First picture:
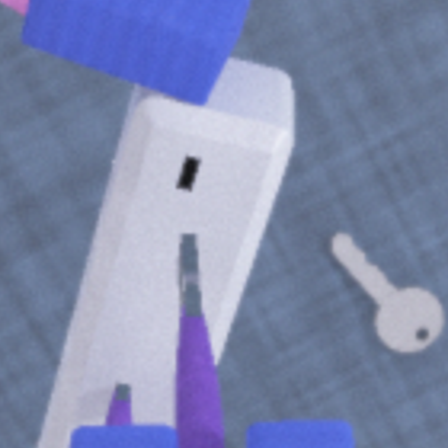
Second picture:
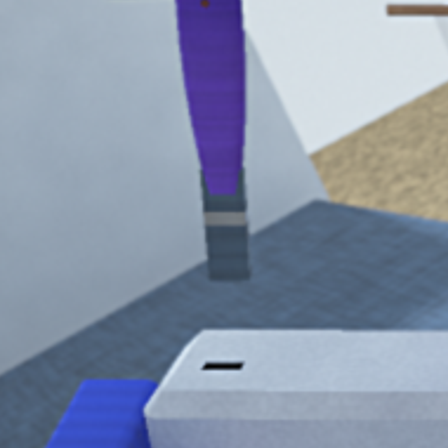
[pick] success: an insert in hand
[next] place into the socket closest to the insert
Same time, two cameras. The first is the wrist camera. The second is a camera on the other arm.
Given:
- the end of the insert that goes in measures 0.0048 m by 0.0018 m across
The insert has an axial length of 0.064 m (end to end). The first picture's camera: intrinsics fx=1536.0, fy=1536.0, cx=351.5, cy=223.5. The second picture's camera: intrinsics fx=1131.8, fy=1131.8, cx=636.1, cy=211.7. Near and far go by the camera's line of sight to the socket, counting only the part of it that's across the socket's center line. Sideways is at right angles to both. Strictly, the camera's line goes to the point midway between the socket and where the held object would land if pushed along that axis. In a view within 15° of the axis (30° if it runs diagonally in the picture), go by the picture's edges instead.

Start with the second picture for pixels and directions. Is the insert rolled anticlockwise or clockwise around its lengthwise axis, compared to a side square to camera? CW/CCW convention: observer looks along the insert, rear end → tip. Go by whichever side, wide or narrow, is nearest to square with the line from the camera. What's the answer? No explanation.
Clockwise
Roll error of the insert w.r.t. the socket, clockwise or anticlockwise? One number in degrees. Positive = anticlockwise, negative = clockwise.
+8
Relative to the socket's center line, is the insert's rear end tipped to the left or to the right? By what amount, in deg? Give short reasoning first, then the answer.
Tip at [230, 278]
30 mm back along its center line: [211, 36]
If it were straight, that would be at [195, 42]
The difference has a component of 16.9 px to the right
At about 9.32 px/mm, that's 16.9 / 9.32 = 1.8 mm
Its rear end leans asin(1.8 / 30) = 3° that way, so its tip points to the left
=> Right, 3°
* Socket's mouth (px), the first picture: [188, 173]
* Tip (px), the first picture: [186, 248]
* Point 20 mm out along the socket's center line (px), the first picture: [179, 274]
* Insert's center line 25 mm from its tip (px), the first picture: [196, 402]
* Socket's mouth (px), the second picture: [223, 366]
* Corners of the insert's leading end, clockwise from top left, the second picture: [211, 276], [252, 275], [250, 281], [209, 282]
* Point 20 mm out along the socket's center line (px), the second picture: [200, 222]
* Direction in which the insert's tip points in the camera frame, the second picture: [-0.04, 0.95, 0.31]
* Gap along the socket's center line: 12.0 mm
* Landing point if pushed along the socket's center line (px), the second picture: [243, 362]
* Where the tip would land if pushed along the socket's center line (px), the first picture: [191, 189]
